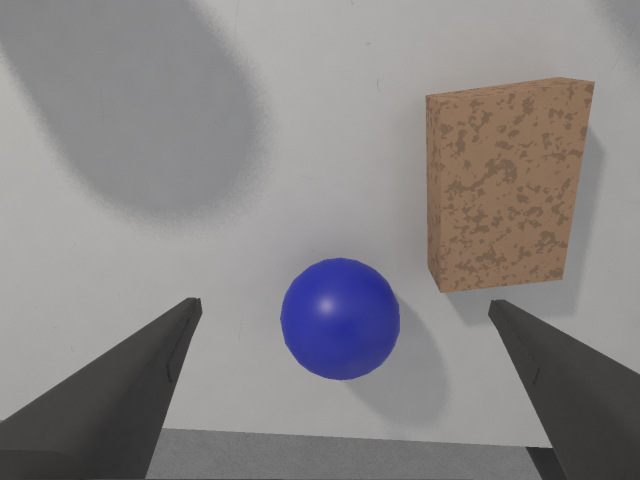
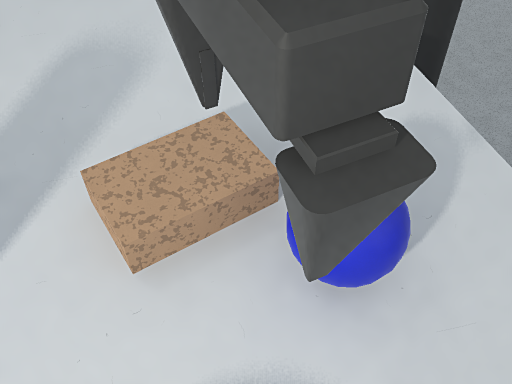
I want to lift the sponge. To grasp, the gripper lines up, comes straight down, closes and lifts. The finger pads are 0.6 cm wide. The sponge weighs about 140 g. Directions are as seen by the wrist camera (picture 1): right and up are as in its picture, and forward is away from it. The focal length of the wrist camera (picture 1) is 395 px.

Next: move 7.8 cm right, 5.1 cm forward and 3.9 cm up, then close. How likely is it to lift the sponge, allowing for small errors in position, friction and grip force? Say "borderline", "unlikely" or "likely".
unlikely
